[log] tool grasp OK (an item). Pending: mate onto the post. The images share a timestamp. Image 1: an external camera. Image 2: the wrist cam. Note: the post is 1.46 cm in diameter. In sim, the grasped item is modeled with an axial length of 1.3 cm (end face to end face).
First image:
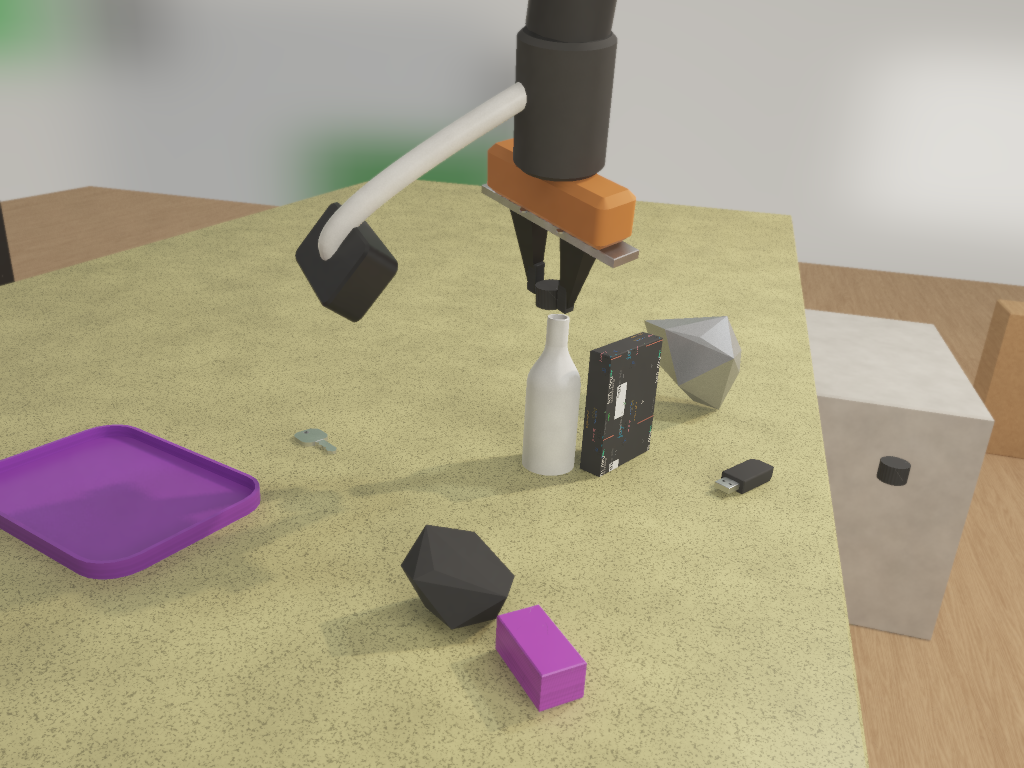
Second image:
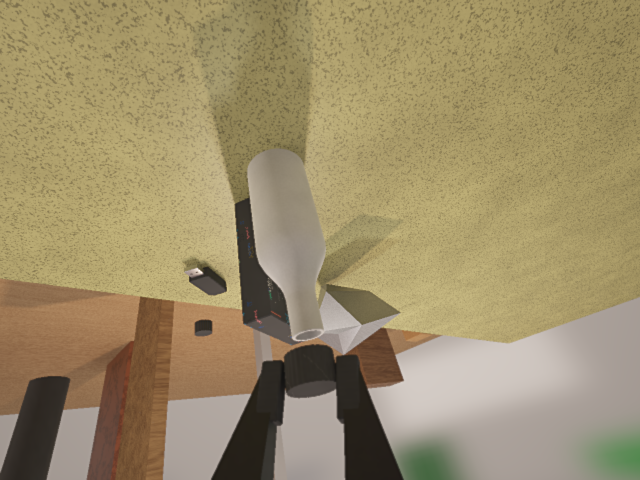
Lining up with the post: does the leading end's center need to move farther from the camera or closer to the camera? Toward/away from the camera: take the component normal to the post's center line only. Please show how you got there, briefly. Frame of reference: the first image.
The first image: leading end at [550, 304], post at [558, 316]
The second image: leading end at [308, 354], post at [308, 335]
Let g be the gap along the axis, d the offset away from the first image's camera, and s the offset to the right in the first image
s ≈ -5.5 mm
In the first image it looks 7.9 mm out along the axis: 0.96 g + 0.29 d = 7.9
In the second image it looks -1.5 mm across the axis (right is positive): 0.84 d - 0.55 s = -1.5
Solving: g = 9.9 mm, d = -5.4 mm
So: Farther
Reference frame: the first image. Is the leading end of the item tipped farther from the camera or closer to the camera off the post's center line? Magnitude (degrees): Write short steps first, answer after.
If it were straight, the item would be seen about 74° from end-on
It's seen about 67° from end-on
Its tail end leans 74 - 67 = 7° closer to the camera, so its leading end points farther from the camera
So: Farther, 7°
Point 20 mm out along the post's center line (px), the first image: [560, 287]
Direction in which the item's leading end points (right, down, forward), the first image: [0.03, 0.88, 0.47]
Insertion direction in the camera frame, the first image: [-0.05, 0.93, 0.37]
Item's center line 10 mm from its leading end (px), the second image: [311, 380]
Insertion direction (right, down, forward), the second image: [-0.22, -0.80, 0.56]
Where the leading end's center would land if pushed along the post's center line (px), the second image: [304, 330]
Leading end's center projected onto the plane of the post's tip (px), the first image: [549, 318]
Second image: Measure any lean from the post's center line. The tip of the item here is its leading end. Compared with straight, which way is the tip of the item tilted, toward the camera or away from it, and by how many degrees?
Away from the camera, 7°
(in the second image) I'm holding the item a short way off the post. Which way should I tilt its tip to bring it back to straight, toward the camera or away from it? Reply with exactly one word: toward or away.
toward
